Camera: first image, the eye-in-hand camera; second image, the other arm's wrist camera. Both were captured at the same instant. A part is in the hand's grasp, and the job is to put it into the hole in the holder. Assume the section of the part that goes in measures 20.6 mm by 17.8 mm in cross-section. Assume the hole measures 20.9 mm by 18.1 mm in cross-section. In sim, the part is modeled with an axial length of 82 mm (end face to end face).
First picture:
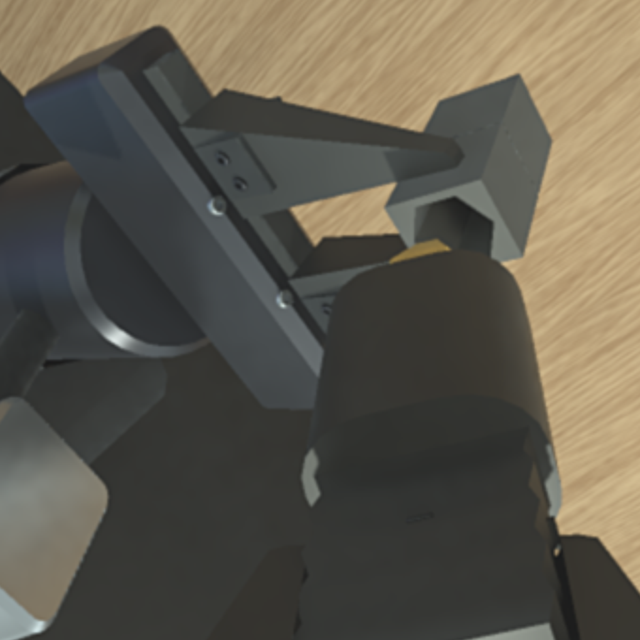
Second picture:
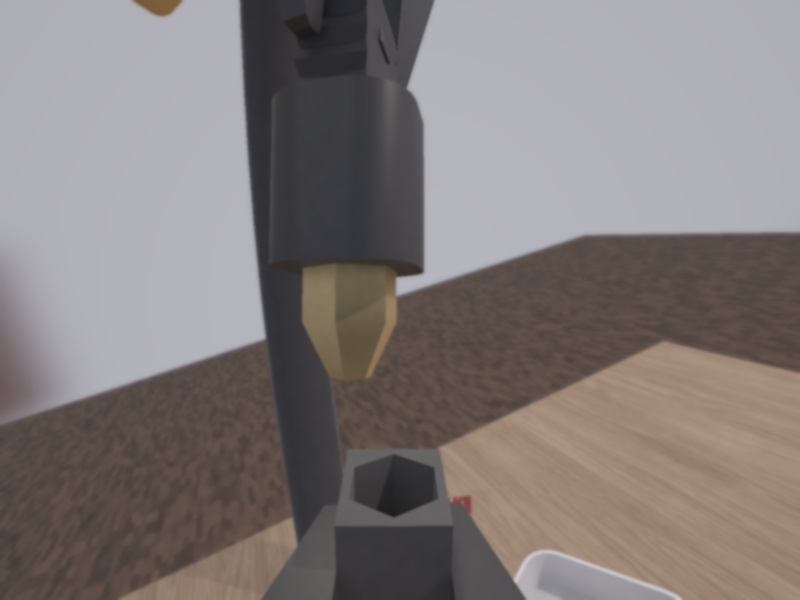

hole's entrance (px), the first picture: (453, 232)
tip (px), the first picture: (431, 257)
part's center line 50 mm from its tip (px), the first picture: (434, 453)
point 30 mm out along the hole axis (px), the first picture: (417, 327)
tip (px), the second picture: (350, 377)
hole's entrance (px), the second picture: (393, 482)
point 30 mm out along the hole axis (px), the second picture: (394, 349)
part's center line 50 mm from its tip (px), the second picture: (352, 148)
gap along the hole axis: 21.7 mm
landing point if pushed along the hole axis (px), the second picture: (352, 466)
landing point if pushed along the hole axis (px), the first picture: (456, 194)

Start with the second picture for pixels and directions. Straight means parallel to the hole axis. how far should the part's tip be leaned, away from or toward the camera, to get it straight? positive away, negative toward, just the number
+17°

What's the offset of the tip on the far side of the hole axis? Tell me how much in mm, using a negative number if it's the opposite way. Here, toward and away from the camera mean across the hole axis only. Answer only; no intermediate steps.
6.1

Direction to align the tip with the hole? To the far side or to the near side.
near side

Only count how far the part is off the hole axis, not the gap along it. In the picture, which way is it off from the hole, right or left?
left

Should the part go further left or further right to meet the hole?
right

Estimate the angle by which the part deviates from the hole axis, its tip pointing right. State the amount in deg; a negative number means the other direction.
-1

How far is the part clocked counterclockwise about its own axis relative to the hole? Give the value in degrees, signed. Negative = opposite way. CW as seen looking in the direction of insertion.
-12
